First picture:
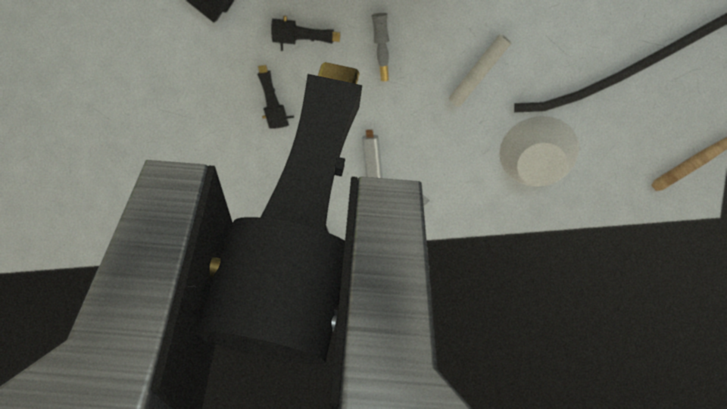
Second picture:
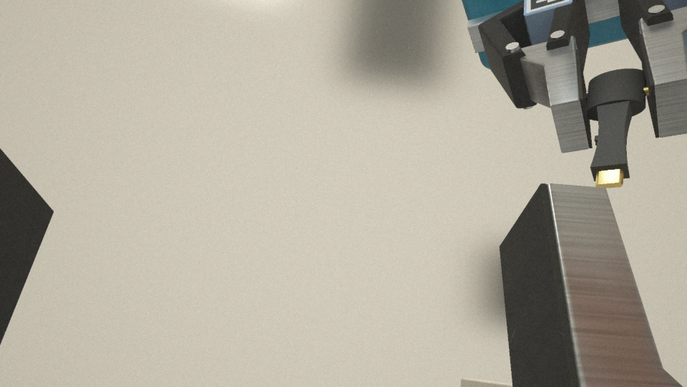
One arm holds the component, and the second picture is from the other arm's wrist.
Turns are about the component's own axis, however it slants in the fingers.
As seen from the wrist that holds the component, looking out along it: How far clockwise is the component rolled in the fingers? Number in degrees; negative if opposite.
+3
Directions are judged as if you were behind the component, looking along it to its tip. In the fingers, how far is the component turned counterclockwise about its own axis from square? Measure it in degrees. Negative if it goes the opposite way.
-3
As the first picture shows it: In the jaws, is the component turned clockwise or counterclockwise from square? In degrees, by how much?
clockwise, 3°
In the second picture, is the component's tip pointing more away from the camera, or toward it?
toward
